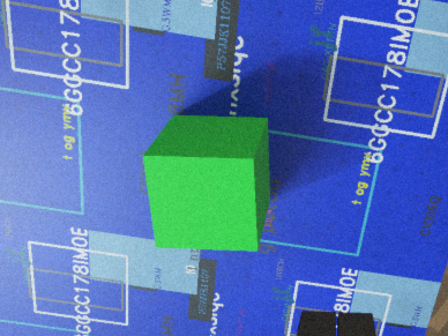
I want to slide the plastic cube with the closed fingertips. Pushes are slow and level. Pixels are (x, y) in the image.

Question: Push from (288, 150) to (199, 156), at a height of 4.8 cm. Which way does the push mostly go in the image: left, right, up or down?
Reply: left

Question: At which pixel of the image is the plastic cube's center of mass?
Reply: (213, 180)

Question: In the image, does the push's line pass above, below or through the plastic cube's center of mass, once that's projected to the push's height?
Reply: Above it

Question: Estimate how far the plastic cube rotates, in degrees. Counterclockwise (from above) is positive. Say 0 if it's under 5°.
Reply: 37
